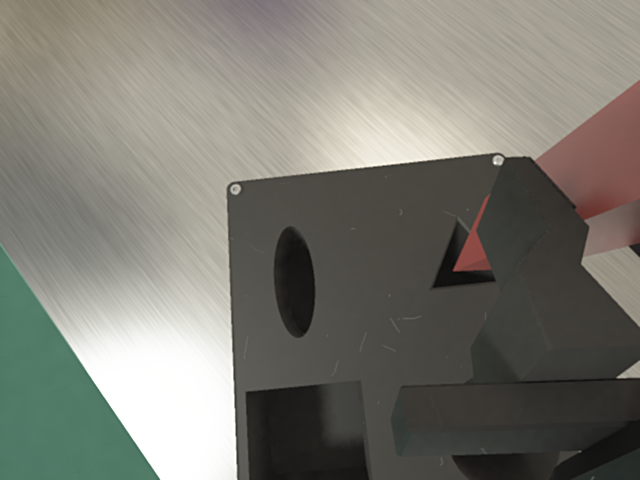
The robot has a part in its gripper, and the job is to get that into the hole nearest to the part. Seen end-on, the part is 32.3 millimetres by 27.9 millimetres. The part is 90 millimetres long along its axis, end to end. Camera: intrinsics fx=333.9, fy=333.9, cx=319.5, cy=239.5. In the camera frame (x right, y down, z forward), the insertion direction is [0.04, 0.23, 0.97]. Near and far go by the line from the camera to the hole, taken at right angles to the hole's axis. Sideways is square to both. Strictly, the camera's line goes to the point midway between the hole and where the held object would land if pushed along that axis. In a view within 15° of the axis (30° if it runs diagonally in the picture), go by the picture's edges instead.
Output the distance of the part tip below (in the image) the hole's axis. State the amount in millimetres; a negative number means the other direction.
-2.0

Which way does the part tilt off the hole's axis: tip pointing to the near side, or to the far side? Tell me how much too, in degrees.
1° to the near side

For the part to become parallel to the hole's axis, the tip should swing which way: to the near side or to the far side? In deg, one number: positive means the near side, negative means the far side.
-1

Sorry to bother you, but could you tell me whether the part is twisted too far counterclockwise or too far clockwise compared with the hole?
Clockwise

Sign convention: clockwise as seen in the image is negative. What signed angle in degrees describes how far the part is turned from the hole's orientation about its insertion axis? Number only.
-4

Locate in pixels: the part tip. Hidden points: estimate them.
[491, 245]

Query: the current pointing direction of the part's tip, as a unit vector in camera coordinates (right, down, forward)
[0.02, 0.23, 0.97]

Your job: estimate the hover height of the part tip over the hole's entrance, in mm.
25.0

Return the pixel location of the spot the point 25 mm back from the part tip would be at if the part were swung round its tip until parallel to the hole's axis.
[529, 227]

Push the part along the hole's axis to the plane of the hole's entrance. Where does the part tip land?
[466, 257]
